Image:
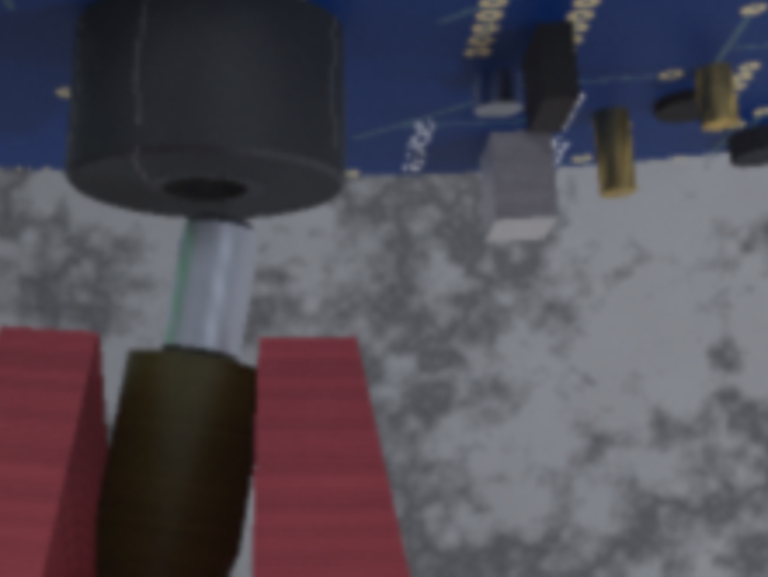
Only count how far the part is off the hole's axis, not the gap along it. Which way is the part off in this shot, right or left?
It's off to the right.
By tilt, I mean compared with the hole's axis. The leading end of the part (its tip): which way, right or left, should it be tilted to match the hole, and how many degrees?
Left, 8°
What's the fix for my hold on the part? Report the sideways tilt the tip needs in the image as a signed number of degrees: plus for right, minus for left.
-8°
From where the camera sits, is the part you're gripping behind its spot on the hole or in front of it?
Behind
